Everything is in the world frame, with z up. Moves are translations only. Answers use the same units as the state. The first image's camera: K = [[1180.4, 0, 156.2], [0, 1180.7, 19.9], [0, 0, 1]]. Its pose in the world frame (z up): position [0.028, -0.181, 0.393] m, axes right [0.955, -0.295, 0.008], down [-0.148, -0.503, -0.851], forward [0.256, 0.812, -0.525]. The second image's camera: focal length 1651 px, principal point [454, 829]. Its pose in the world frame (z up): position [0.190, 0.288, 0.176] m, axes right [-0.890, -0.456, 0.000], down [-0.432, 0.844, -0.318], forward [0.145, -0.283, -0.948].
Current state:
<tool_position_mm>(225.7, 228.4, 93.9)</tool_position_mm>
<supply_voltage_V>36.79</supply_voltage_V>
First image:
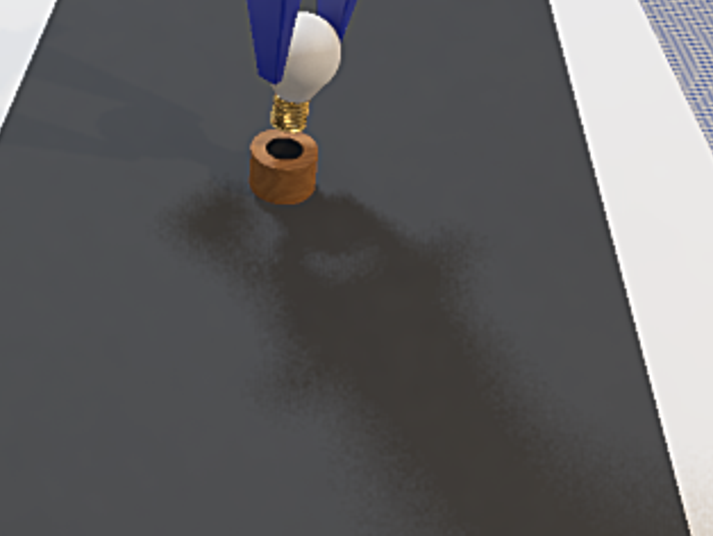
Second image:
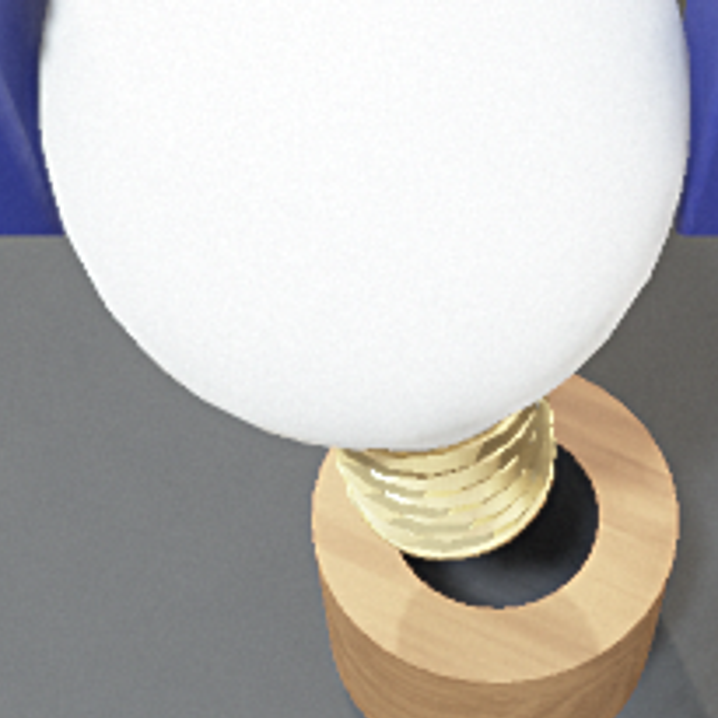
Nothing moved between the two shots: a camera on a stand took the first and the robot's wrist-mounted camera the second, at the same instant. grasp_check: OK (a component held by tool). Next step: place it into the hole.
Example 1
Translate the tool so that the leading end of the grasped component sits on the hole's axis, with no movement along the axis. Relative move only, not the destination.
(-2.3, -3.7, 0.0)

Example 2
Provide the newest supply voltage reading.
36.79 V

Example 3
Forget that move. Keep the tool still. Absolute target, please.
(225.7, 228.4, 93.9)
